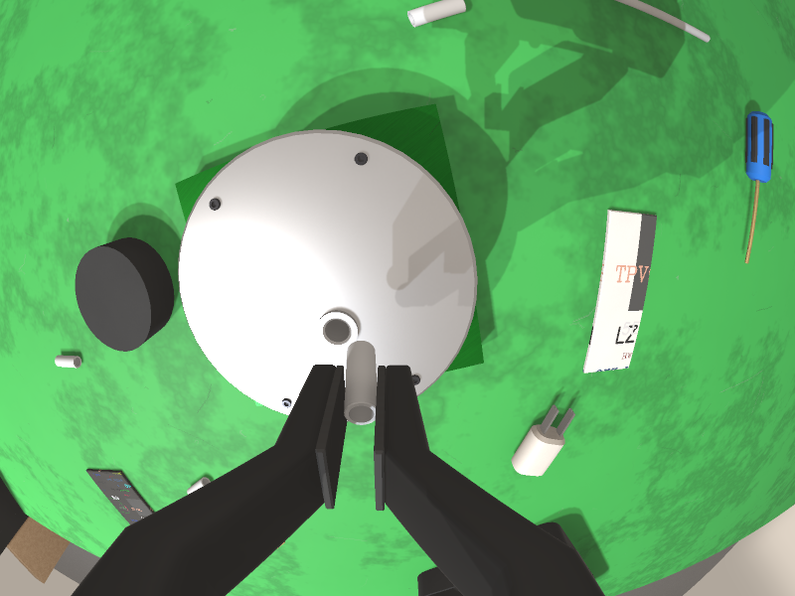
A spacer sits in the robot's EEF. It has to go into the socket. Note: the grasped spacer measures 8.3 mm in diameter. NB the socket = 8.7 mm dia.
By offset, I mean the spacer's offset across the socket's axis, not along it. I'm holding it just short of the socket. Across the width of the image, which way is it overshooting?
To the right.

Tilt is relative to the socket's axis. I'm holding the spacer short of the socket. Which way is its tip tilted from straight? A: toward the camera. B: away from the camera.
A

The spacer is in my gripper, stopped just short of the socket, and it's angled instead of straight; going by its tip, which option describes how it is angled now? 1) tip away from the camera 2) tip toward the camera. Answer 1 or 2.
2

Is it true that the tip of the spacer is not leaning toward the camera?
No

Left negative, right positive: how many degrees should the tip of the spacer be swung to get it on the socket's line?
6°

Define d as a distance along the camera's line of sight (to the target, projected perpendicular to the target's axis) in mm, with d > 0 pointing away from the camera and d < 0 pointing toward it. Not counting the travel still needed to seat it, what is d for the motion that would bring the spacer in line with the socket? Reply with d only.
4.8

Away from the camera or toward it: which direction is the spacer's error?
Toward the camera.
